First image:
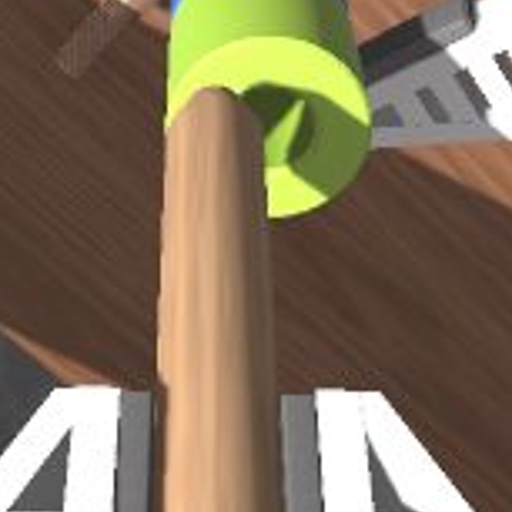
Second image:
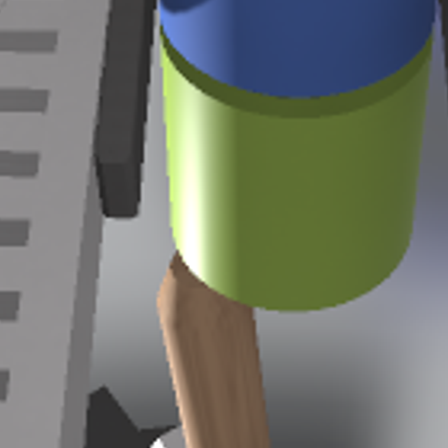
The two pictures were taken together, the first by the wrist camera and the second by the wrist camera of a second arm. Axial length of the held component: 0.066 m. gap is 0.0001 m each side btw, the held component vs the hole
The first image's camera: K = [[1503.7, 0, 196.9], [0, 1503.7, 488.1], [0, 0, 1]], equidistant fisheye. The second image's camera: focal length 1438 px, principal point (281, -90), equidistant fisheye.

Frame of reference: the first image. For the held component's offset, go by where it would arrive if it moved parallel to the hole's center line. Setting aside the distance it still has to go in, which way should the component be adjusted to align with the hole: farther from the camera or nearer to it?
Farther

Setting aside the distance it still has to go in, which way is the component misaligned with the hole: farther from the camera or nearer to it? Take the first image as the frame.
Nearer

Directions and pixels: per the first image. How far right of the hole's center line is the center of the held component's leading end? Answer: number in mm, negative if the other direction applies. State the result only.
-4.9

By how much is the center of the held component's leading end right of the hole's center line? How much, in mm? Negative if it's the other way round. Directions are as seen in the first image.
-4.9

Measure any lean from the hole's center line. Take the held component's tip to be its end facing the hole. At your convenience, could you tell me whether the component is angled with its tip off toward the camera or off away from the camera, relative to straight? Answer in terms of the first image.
Toward

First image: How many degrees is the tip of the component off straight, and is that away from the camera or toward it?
5°, toward the camera

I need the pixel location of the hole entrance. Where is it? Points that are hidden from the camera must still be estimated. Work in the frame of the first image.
(269, 131)

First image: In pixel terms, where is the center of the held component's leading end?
(214, 108)

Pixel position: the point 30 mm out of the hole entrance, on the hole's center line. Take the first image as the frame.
(283, 306)

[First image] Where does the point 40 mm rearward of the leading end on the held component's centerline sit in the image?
(216, 410)

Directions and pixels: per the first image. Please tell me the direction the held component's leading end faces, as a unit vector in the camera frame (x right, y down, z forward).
[0.01, -0.71, 0.70]

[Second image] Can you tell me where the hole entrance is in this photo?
(292, 220)

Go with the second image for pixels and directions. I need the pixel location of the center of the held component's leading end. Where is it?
(199, 264)

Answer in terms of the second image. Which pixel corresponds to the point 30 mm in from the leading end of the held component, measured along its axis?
(227, 438)

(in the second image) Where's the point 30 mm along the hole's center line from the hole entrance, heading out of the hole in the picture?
(287, 421)

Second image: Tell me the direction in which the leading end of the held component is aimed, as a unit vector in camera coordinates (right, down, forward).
[-0.05, -0.78, -0.63]

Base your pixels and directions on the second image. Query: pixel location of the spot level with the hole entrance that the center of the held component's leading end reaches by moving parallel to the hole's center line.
(196, 210)

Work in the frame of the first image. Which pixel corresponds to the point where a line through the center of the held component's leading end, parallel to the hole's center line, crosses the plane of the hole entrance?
(214, 75)

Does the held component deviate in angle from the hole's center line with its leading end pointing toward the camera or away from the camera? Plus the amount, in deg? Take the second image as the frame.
toward, 3 degrees

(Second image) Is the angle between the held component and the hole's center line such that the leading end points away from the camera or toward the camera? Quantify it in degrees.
toward, 3 degrees
